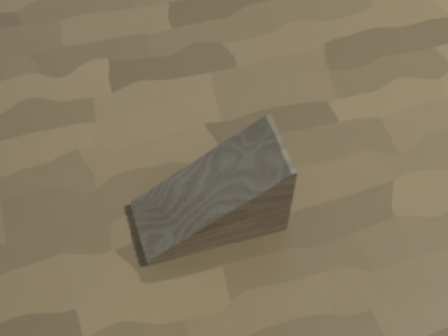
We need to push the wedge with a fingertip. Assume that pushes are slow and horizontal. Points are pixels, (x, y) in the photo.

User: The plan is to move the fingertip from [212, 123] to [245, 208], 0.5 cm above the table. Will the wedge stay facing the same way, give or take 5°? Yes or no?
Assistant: No
